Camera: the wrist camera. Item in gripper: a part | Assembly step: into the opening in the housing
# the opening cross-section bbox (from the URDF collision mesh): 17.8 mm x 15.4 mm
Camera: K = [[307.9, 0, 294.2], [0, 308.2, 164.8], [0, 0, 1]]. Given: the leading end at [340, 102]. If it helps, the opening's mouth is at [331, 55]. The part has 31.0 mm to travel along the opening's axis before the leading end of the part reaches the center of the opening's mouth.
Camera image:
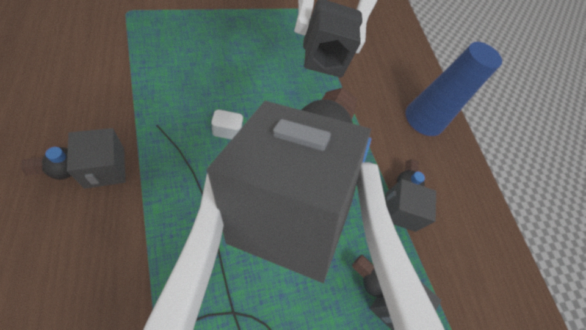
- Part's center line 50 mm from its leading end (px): [300, 177]
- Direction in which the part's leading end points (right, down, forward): [0.38, -0.66, 0.65]
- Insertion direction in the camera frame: [0.07, -0.85, 0.52]
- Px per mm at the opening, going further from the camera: 1.6
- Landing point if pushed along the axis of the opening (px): [340, 56]
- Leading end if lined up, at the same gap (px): [330, 101]
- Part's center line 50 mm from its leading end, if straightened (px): [341, 203]
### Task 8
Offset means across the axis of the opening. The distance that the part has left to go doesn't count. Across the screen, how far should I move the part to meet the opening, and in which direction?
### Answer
4.8 mm to the left
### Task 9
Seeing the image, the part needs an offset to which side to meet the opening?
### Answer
The left
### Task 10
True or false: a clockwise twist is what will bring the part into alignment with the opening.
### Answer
True
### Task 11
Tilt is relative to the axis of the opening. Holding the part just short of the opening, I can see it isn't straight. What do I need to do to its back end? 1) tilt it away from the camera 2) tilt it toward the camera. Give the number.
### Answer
1
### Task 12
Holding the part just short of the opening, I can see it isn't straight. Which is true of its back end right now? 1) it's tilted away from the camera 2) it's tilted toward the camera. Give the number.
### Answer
2
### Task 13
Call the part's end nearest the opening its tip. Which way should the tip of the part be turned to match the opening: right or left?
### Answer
Left
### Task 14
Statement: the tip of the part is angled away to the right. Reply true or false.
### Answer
true
